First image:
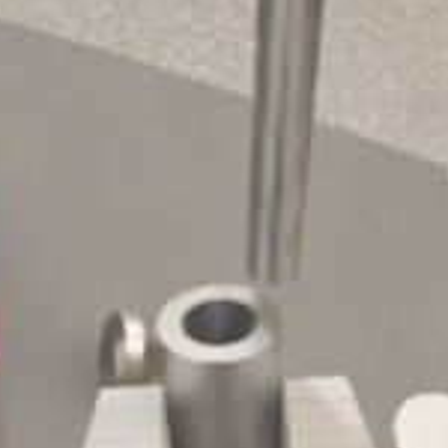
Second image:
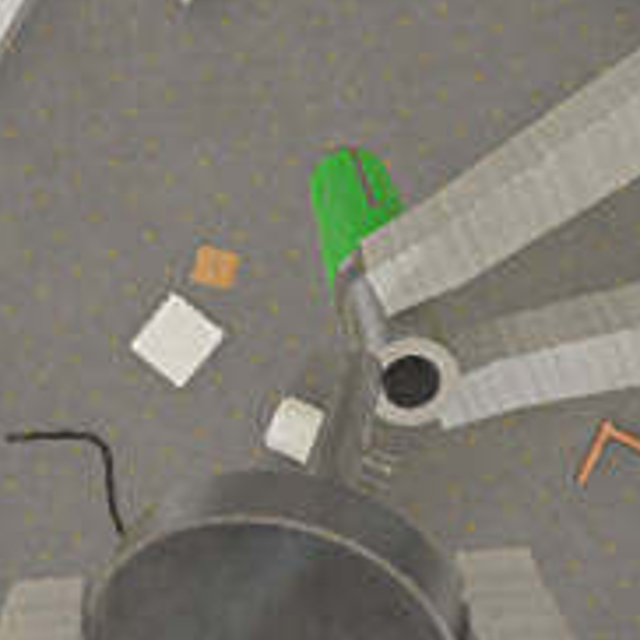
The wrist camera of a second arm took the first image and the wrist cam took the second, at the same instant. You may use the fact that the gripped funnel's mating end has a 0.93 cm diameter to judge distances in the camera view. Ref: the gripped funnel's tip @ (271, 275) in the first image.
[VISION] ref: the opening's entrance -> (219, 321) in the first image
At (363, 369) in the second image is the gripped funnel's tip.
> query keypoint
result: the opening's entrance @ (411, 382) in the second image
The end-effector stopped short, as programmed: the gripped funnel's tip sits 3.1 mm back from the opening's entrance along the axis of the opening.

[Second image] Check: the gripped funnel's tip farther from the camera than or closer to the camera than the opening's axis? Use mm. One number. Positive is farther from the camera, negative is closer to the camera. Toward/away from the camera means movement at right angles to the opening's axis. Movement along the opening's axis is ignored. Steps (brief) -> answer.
The second image: tip at (363, 369), opening at (411, 382)
The first image: tip at (271, 275), opening at (219, 321)
Let g be the gap along the axis, d the offset away from the second image's camera, and s the offset to the right in the second image
s ≈ -7.7 mm
In the second image it looks -4.6 mm out along the axis: 0.47 g + 0.88 d + 0.03 s = -4.6
In the first image it looks 6.3 mm out along the axis: 0.79 g + 0.12 d - 0.6 s = 6.3
Solving: g = 3.1 mm, d = -6.6 mm
So: -6.6
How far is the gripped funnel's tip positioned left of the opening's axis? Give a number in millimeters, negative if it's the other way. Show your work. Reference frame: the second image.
Tip at (363, 369), opening at (411, 382)
Gap along the axis ≈ 3.1 mm
Pushed straight in, it lands at (361, 361)
Its miss has a component of 42.4 px left
Scale that way ≈ 5.51 px/mm
Offset = 42.4 / 5.51 = 7.7 mm
So: 7.7
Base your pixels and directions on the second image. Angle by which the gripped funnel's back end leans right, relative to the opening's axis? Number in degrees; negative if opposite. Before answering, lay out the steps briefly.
Tip at (363, 369)
50 mm back along its center line: (317, 520)
If it were straight, that would be at (398, 522)
The difference has a component of 78.4 px left
At about 6.94 px/mm, that's 78.4 / 6.94 = 11.3 mm
Its back end leans asin(11.3 / 50) = 13° that way, so its tip points right
So: -13
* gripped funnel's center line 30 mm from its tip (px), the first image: (285, 72)
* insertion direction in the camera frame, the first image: [0.05, 0.76, 0.65]
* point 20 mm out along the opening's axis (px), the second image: (427, 435)
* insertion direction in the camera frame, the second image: [-0.04, -0.58, 0.81]
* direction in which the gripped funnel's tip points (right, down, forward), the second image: [0.19, -0.58, 0.79]
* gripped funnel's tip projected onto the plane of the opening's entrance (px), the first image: (271, 292)
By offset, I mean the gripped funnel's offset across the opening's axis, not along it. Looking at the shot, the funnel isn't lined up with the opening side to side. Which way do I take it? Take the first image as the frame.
Left
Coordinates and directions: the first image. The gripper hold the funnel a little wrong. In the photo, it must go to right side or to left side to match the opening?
Left side
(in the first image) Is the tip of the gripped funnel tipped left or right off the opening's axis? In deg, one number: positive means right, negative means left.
-5
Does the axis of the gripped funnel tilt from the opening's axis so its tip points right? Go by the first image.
no
